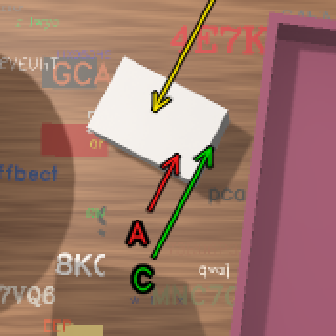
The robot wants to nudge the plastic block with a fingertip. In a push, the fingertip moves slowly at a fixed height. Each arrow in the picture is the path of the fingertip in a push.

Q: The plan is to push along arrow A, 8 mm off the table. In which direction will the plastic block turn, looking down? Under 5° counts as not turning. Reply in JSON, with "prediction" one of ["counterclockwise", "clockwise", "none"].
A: {"prediction": "counterclockwise"}
